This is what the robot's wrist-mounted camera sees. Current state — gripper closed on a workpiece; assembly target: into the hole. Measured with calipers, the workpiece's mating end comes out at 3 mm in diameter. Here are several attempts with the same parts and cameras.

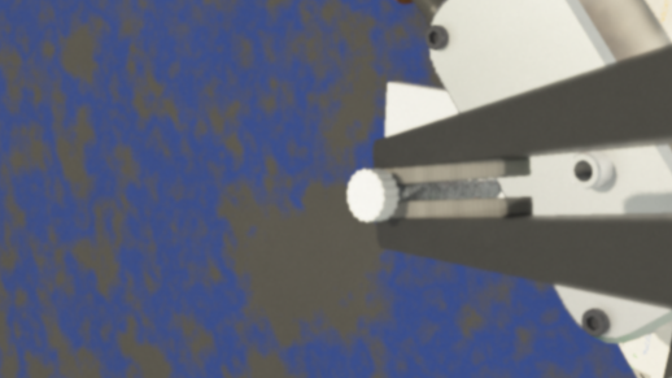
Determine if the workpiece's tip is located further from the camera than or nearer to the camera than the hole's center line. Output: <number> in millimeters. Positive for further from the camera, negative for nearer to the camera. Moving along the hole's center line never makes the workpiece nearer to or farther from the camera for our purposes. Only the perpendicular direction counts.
0.0
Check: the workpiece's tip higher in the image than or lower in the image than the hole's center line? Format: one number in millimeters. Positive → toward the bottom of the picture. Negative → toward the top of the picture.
0.0
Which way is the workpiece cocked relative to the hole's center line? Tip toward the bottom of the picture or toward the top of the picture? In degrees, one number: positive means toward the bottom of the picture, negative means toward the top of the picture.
5.2
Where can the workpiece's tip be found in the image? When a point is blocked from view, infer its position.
(494, 188)

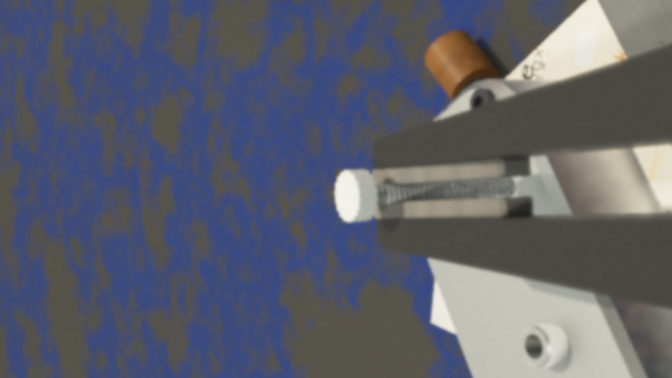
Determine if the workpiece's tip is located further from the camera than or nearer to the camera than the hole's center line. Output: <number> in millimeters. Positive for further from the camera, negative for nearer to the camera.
0.2
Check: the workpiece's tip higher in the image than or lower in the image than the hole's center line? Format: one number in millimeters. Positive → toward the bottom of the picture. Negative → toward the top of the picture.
-23.7
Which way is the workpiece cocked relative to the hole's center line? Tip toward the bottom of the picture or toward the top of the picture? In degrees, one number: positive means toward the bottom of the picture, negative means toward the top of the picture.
0.4
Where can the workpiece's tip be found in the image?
(510, 186)

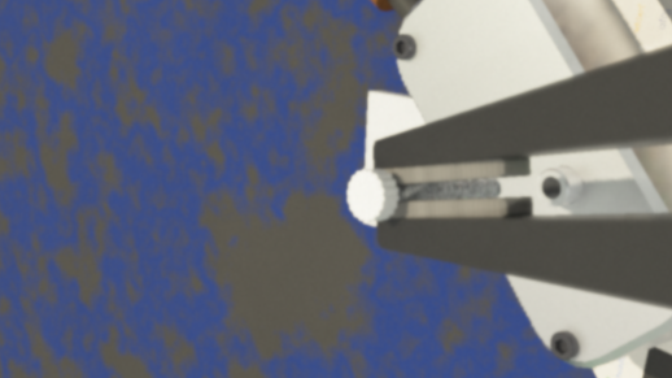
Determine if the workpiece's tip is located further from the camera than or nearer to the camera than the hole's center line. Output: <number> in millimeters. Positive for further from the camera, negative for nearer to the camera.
1.4
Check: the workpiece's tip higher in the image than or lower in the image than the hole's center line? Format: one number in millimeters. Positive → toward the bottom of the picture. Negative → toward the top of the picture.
-1.5
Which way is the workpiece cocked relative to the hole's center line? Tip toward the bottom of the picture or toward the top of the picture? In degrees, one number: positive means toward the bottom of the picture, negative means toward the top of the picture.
4.8
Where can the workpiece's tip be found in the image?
(494, 188)

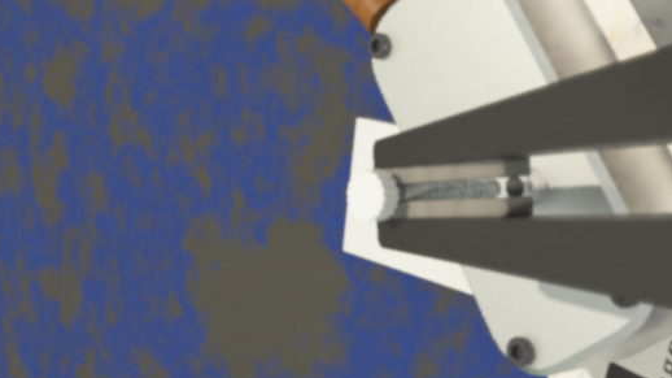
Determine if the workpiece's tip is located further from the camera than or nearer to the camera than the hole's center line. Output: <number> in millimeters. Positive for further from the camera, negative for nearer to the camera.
0.0
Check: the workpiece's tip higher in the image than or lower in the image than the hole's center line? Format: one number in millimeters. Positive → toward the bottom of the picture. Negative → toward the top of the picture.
0.0
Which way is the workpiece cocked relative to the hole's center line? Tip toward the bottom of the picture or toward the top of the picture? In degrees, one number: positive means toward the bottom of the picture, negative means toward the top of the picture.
0.0
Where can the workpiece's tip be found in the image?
(494, 188)

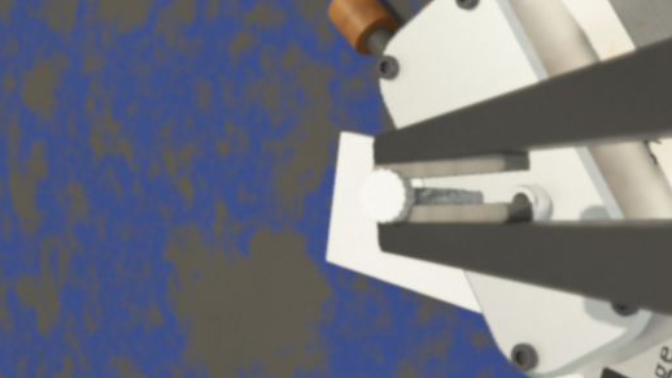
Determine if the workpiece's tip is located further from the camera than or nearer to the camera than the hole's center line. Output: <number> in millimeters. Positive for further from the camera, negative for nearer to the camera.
-2.3
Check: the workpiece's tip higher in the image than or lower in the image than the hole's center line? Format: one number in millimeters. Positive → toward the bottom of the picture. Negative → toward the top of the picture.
-1.1
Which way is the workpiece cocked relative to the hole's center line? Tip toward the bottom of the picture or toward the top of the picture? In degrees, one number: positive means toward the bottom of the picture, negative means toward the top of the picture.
2.0
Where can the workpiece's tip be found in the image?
(476, 198)

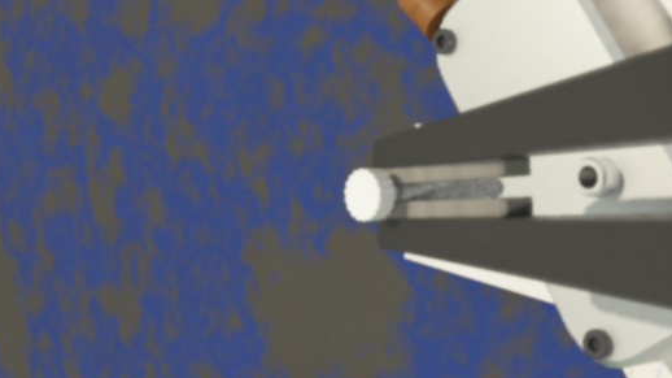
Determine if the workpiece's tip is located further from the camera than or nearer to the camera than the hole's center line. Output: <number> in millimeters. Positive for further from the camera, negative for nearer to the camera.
6.5
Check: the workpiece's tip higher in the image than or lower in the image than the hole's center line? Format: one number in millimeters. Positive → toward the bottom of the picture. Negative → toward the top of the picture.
0.9
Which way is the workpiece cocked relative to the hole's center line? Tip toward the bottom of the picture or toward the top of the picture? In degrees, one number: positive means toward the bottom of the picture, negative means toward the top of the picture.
0.0
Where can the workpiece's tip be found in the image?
(497, 187)

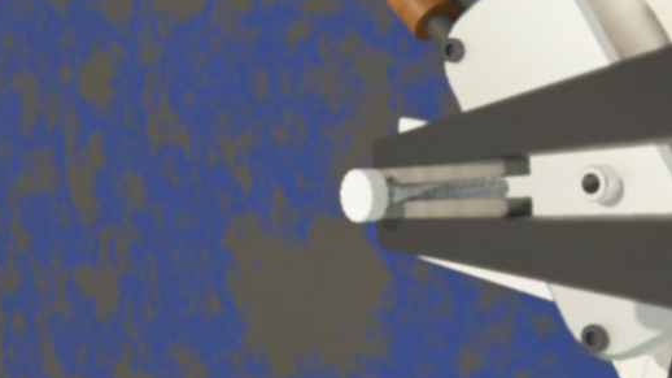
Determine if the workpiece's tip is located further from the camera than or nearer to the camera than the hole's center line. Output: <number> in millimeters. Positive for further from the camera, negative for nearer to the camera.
-2.0
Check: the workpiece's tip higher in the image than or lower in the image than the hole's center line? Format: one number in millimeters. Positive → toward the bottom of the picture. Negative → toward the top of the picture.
-0.1
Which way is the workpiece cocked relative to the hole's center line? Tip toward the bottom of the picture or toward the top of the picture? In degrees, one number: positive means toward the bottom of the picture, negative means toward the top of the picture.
-0.1
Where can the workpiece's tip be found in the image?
(503, 187)

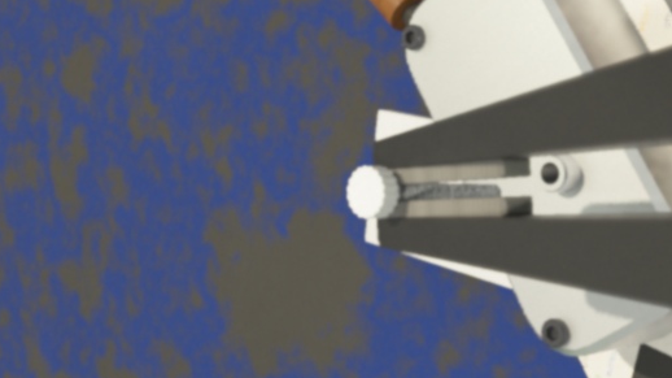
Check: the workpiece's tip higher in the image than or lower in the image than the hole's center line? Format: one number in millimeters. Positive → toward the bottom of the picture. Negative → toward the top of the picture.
2.6
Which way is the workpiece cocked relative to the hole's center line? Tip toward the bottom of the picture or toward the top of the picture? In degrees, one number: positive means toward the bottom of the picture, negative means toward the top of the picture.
2.8
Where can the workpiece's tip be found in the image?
(494, 193)
